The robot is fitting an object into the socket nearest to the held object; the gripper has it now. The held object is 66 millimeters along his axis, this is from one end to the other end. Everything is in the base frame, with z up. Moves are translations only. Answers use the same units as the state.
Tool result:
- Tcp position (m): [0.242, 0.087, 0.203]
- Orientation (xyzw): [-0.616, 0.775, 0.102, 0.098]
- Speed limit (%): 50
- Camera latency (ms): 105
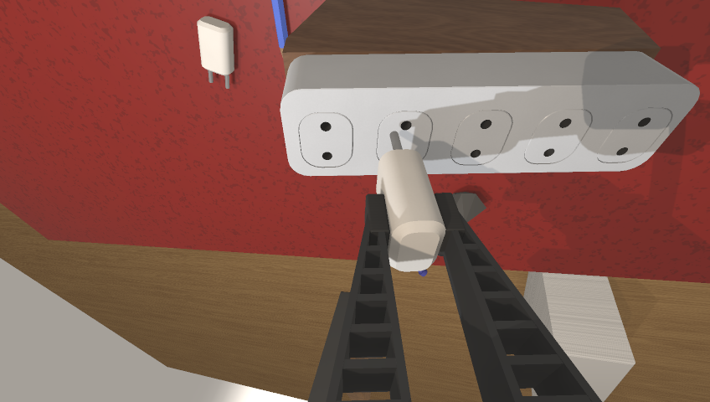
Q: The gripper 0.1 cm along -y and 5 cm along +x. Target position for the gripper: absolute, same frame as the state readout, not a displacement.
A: [0.292, 0.086, 0.203]
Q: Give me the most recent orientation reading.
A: [-0.616, 0.775, 0.102, 0.098]
